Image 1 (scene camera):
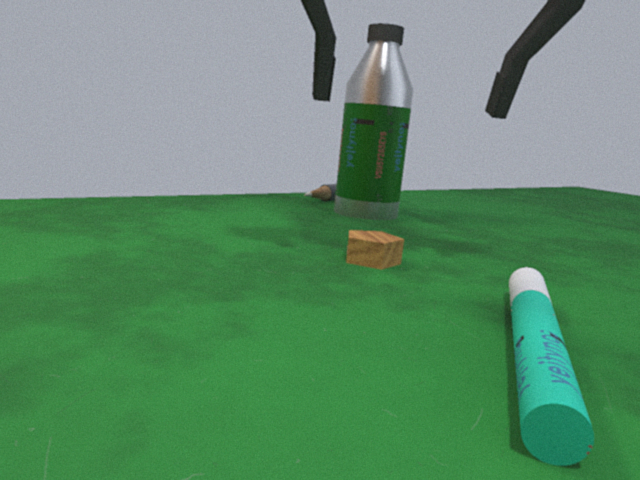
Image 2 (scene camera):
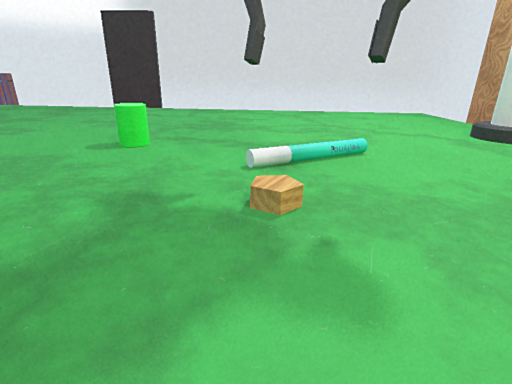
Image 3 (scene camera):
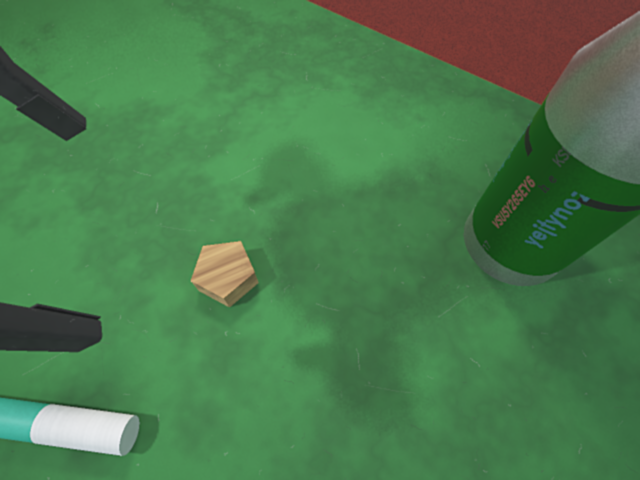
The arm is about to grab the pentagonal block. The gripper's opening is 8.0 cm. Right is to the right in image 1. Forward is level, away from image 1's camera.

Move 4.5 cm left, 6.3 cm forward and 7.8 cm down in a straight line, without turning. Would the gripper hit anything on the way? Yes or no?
No
